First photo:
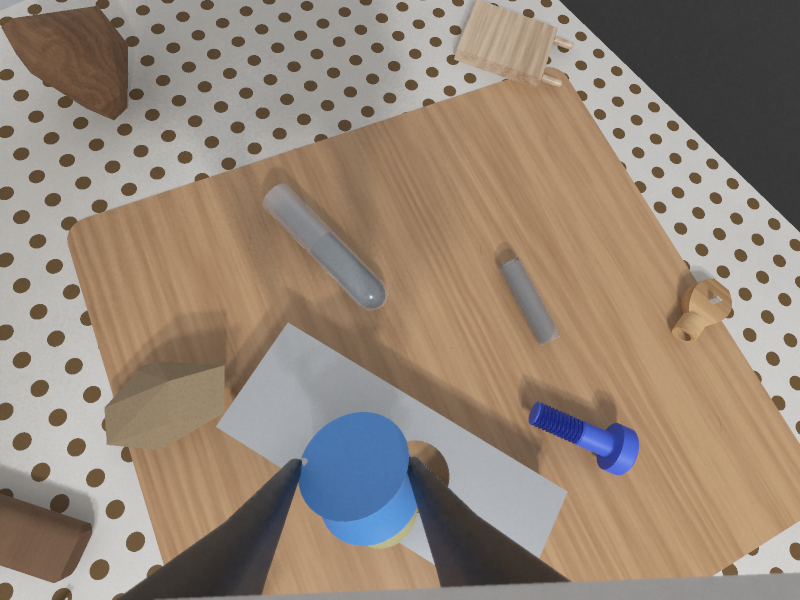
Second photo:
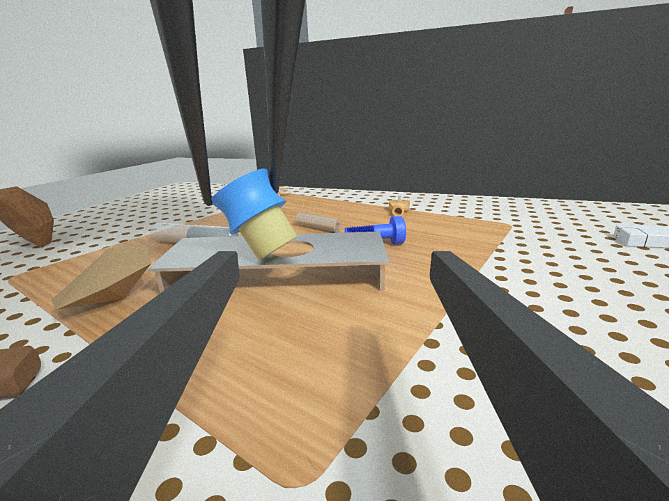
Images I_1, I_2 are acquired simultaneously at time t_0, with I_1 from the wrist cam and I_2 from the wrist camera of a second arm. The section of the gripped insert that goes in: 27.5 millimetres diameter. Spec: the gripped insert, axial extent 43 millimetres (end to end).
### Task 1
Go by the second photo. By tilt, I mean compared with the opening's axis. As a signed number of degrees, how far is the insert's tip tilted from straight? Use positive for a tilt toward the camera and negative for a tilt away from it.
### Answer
+22°
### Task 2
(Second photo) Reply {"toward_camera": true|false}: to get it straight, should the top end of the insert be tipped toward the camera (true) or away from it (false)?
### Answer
{"toward_camera": true}
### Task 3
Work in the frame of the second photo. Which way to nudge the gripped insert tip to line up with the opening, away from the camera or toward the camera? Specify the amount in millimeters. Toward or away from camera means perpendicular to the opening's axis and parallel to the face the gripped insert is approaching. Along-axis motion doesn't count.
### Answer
away, 17.3 mm
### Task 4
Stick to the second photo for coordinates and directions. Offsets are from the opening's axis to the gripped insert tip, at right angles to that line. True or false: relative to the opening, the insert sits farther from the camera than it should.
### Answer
False
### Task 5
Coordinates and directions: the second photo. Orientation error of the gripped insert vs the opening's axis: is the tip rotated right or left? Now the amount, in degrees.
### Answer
right, 26°
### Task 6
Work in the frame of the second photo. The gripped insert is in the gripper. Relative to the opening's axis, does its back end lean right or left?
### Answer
left
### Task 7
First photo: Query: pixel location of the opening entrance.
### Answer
(415, 475)
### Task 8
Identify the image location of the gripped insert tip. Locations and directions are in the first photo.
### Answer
(383, 512)
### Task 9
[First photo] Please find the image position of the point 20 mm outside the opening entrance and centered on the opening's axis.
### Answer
(422, 479)
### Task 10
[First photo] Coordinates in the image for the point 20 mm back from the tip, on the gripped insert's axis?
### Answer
(370, 491)
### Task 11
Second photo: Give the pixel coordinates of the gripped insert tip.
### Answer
(278, 248)
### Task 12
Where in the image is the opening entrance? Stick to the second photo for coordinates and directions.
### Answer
(291, 248)
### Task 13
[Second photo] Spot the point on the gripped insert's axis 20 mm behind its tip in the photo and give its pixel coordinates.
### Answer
(260, 220)
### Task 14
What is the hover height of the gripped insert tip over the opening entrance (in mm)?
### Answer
7.5 mm
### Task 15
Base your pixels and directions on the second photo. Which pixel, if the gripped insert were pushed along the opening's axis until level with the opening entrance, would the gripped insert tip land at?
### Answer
(279, 259)
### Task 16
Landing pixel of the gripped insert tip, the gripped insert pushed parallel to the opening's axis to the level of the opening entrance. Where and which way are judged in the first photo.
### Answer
(382, 510)
